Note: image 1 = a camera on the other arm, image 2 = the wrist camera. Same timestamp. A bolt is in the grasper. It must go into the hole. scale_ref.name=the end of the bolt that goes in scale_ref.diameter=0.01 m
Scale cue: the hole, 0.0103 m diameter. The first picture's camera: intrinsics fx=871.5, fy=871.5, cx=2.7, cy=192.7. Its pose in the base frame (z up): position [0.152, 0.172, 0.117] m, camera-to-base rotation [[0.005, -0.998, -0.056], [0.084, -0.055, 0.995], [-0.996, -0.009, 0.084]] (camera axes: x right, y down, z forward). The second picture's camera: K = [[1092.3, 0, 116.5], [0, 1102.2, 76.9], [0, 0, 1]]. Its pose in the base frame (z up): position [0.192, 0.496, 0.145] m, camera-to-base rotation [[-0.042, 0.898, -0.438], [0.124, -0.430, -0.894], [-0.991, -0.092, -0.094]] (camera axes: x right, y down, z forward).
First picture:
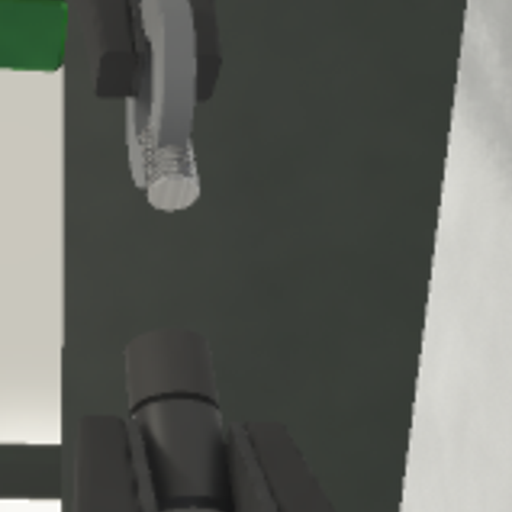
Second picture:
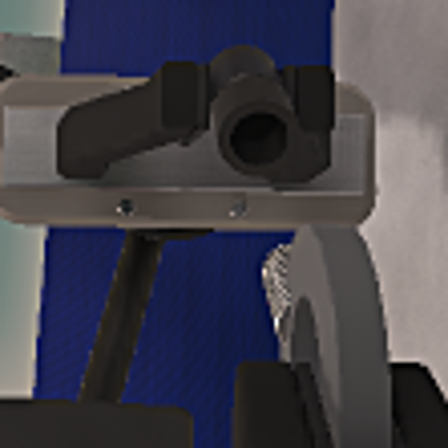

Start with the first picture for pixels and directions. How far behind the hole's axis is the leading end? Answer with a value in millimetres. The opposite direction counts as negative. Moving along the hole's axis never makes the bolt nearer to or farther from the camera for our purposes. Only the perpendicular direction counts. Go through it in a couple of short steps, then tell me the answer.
The first picture: leading end at (173, 194), hole at (166, 350)
The second picture: leading end at (293, 270), hole at (259, 139)
Let g be the gap along the axis, d the offset away from the first picture's camera, and s the offset to the right in the first picture
s ≈ 4.8 mm
In the first picture it looks 28.1 mm out along the axis: 0.87 g - 0.48 d + 0.01 s = 28.1
In the second picture it looks -0.9 mm across the axis (right is positive): 0.56 d + 0.83 s = -0.9
Solving: g = 27.4 mm, d = -8.7 mm
So: -8.7
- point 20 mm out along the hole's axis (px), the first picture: (155, 256)
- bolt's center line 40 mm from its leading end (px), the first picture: (151, 53)
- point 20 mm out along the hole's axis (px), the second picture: (275, 192)
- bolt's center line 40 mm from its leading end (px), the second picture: (344, 442)
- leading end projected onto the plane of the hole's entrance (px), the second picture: (269, 188)
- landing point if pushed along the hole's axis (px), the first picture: (192, 322)
